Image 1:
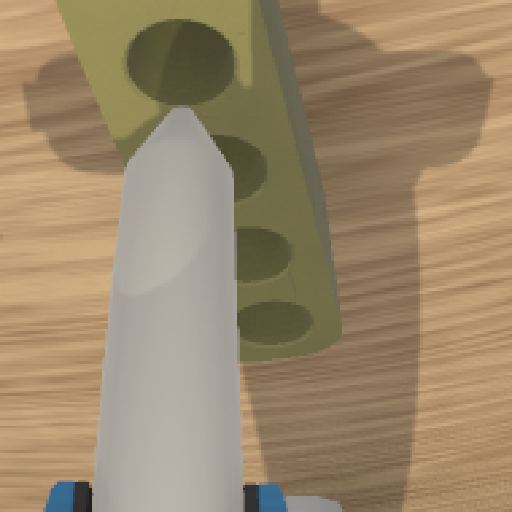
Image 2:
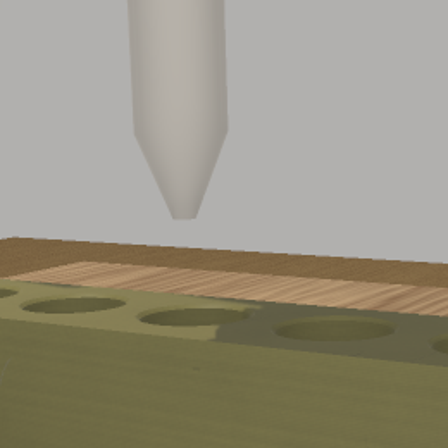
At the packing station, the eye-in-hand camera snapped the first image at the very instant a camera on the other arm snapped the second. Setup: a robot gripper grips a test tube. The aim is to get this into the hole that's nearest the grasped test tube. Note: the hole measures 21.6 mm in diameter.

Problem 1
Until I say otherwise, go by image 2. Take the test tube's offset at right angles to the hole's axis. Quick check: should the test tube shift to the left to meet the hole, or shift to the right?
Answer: It should shift to the right.
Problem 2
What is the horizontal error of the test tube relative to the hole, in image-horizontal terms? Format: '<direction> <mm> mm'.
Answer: left 1 mm
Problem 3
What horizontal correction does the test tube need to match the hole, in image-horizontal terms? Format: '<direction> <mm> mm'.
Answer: right 1 mm
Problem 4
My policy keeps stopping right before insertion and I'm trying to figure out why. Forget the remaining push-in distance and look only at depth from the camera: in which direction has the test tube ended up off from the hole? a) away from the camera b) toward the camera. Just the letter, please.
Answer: a
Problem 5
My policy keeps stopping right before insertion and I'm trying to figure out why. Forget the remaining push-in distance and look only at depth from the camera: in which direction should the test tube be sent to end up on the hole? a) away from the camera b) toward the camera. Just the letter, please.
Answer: b
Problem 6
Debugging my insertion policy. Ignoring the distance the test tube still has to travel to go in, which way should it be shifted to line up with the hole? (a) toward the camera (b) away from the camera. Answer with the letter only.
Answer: a
